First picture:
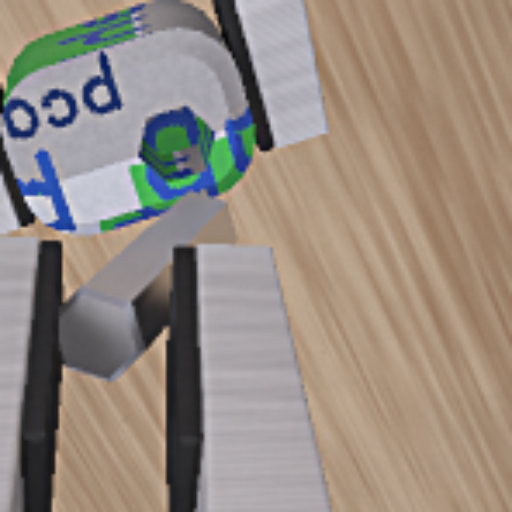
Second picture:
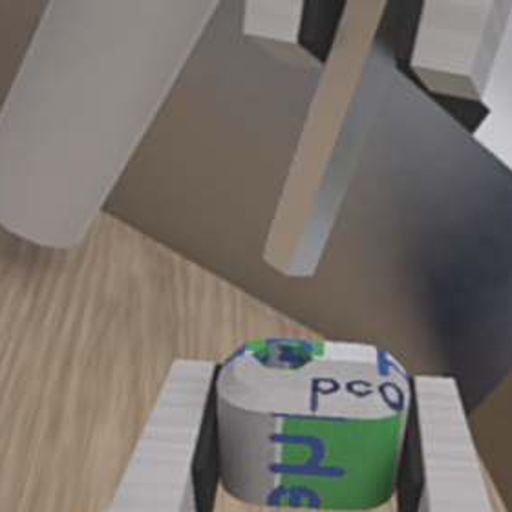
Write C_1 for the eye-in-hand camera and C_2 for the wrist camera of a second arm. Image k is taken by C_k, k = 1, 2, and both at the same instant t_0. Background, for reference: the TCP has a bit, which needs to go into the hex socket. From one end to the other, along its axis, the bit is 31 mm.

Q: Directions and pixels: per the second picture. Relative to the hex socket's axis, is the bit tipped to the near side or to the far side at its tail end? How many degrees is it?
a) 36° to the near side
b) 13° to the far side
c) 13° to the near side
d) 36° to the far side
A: c
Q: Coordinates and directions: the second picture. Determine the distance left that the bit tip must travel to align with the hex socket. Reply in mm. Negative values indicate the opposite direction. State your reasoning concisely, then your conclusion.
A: Tip at (288, 261), hex socket at (283, 356)
Gap along the axis ≈ 10.5 mm
Pushed straight in, it lands at (285, 339)
Its miss has a component of 1.8 px right
Scale that way ≈ 7.78 px/mm
Offset = 1.8 / 7.78 = 0.2 mm
So: 0.2
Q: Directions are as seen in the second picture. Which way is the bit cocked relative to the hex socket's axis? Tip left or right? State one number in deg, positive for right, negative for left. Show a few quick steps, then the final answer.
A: Tip at (288, 261)
20 mm back along its center line: (346, 100)
If it were straight, that would be at (294, 77)
The difference has a component of 52.0 px right
At about 9.55 px/mm, that's 52.0 / 9.55 = 5.4 mm
Its tail end leans asin(5.4 / 20) = 16° that way, so its tip points left
So: -16
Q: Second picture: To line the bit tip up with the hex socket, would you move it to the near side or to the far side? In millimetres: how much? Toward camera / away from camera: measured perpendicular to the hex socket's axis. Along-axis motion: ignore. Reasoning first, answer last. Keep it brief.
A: The second picture: tip at (288, 261), hex socket at (283, 356)
The first picture: tip at (201, 227), hex socket at (176, 144)
Let g be the gap along the axis, d the offset away from the second picture's camera, and s the offset to the right in the second picture
s ≈ 0.2 mm
In the second picture it looks 11.5 mm out along the axis: 0.89 g + 0.45 d = 11.5
In the first picture it looks 7.8 mm out along the axis: 0.3 g + 0.95 d + 0.08 s = 7.8
Solving: g = 10.4 mm, d = 4.9 mm
So: near side, 4.9 mm
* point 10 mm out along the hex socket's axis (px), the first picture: (185, 177)
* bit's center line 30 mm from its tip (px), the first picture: (101, 330)
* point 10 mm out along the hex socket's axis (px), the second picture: (285, 279)
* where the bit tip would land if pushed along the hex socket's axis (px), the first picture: (191, 190)
